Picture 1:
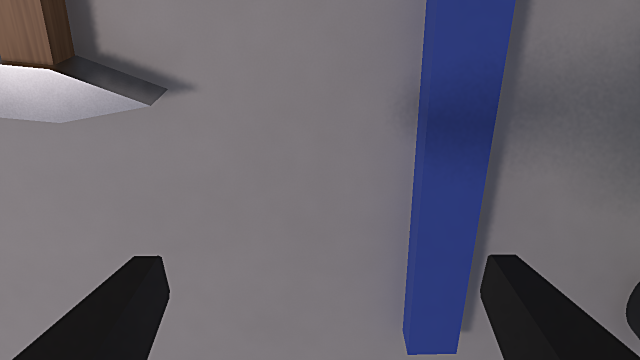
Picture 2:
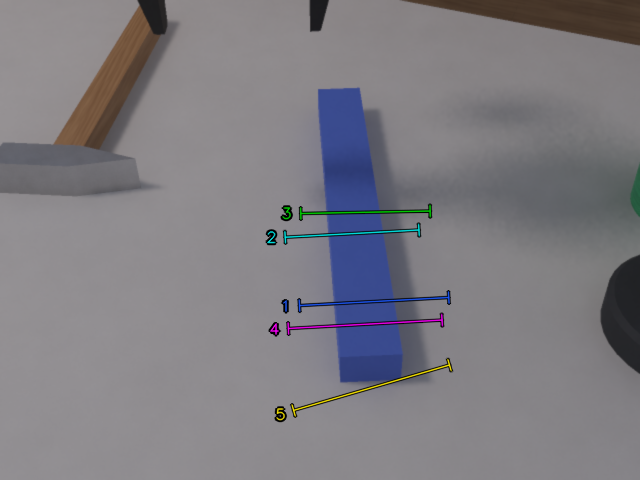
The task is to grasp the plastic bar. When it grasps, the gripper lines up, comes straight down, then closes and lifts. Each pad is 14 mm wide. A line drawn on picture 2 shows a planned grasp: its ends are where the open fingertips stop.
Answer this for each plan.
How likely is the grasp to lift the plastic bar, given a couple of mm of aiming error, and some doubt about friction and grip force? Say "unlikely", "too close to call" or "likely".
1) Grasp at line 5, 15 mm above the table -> unlikely
